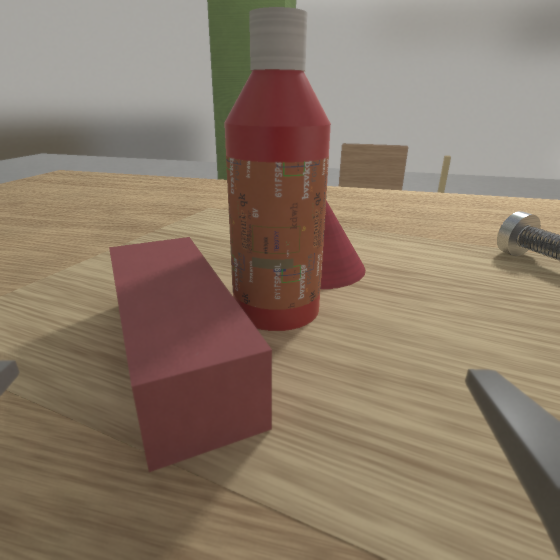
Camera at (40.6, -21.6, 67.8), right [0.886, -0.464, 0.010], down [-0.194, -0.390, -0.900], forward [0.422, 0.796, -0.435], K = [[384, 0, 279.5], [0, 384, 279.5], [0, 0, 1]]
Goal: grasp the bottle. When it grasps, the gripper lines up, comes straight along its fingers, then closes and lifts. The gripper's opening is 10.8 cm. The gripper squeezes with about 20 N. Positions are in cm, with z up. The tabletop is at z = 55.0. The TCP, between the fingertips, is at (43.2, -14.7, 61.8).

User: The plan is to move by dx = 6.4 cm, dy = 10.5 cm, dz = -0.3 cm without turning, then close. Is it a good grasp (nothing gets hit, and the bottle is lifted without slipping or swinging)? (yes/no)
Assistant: no

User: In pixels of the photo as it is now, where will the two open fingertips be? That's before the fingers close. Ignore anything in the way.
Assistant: (175, 224) and (379, 227)

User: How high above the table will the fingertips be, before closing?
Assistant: 6.5 cm

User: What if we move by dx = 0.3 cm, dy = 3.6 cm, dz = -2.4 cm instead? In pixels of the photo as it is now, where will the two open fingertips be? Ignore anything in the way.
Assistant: (56, 361) and (368, 367)

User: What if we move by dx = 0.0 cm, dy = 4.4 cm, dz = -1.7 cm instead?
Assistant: (41, 335) and (349, 340)
